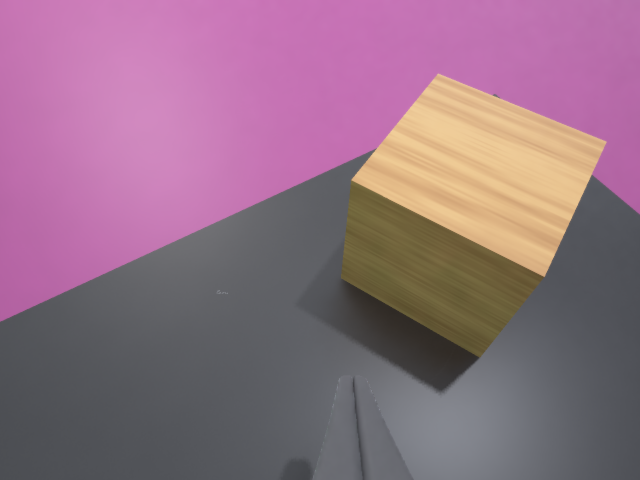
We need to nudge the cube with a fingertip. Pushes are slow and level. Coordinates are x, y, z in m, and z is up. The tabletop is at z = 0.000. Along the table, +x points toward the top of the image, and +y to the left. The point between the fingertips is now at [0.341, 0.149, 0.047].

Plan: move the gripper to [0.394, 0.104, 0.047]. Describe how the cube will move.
It slides, and turns counterclockwise by about 15° (seen from above).
